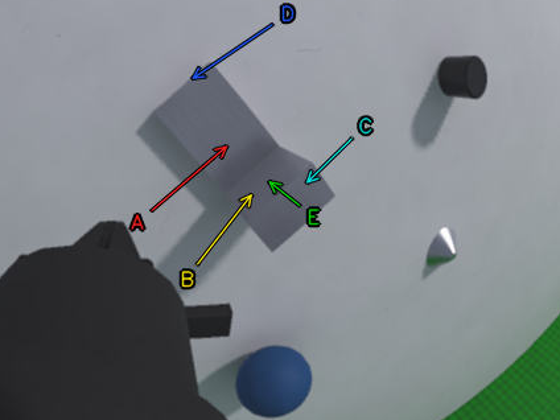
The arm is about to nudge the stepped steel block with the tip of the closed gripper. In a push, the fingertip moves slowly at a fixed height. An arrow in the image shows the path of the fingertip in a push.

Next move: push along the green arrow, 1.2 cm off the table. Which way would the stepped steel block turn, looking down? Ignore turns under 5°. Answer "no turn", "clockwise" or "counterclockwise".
no turn

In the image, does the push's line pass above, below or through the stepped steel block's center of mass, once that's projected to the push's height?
Through it

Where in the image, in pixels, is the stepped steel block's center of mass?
[255, 170]
